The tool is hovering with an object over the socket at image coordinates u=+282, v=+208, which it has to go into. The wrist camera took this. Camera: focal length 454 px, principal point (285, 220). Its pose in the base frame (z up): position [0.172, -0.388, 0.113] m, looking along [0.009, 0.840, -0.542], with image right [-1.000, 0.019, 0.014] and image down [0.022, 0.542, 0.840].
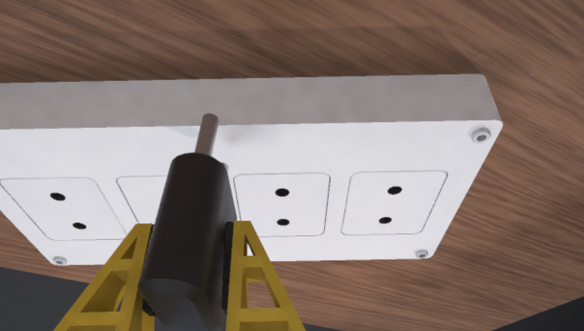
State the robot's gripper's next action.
Tilt the object's back end 5° to the right, pivoting on its leading end. Shift the object 21.2 mm to the right and 40.9 mm away from the viewer. Then push it straight in.

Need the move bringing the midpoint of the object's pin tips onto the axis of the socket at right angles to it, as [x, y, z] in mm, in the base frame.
[-17.2, 42.7, 0.0]

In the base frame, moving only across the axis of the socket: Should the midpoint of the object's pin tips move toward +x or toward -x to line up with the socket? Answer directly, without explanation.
-x

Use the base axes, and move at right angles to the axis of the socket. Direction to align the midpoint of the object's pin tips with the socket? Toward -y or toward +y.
+y

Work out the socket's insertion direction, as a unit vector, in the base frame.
[0.00, 0.00, -1.00]

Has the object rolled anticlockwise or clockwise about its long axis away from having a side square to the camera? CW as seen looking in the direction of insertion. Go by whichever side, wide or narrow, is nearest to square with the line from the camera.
Anticlockwise

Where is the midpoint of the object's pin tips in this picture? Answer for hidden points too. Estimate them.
(216, 143)

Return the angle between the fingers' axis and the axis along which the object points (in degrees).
9

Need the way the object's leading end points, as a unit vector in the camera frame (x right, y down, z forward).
[0.07, -0.84, 0.54]

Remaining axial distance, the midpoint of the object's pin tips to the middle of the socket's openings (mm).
7.3 mm

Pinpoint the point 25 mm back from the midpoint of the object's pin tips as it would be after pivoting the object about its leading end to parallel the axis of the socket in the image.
(209, 219)

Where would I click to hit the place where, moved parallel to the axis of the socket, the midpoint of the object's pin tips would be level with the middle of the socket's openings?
(218, 124)
